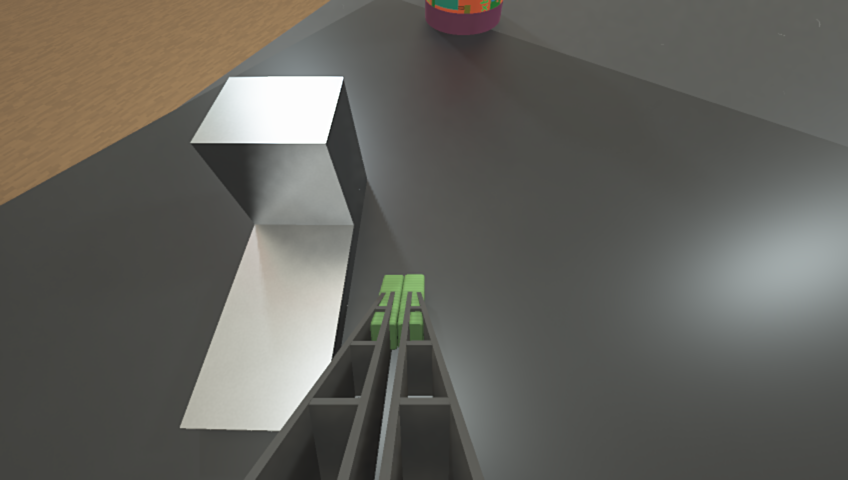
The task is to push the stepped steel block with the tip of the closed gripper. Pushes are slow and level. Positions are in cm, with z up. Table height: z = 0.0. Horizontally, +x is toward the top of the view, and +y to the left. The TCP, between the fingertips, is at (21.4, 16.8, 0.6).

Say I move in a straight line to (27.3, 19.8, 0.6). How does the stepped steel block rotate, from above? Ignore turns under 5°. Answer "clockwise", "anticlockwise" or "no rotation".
anticlockwise

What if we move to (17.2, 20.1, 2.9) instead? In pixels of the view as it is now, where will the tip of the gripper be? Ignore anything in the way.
(278, 387)

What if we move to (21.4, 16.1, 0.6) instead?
(420, 285)
